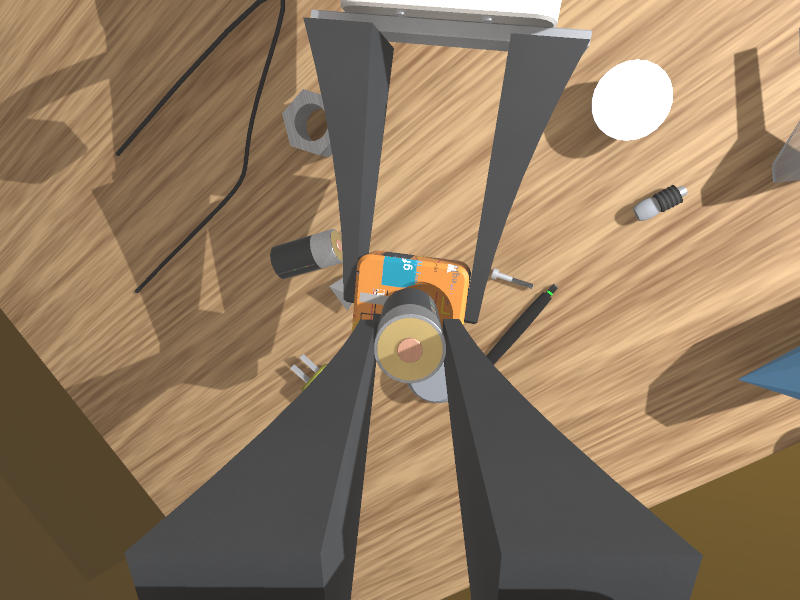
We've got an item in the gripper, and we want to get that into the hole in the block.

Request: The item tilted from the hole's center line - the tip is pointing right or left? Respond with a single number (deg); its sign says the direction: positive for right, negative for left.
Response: -10
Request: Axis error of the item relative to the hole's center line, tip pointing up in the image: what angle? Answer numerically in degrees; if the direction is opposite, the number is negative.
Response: -1
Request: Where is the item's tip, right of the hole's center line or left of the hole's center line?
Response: left
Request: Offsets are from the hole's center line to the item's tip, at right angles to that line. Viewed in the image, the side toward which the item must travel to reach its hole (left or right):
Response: Right
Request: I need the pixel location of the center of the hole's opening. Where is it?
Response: (419, 314)
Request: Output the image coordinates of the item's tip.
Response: (409, 315)
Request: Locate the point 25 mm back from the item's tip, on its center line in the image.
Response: (409, 330)
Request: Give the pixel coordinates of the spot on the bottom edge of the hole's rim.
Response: (419, 343)
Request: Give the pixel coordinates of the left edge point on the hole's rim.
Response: (389, 313)
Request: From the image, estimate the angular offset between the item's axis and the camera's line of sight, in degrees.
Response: 14
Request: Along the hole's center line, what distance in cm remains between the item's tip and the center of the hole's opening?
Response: 0.22 cm
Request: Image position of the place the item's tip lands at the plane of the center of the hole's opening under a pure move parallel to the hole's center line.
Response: (410, 314)
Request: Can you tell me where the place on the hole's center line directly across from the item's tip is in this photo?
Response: (418, 315)
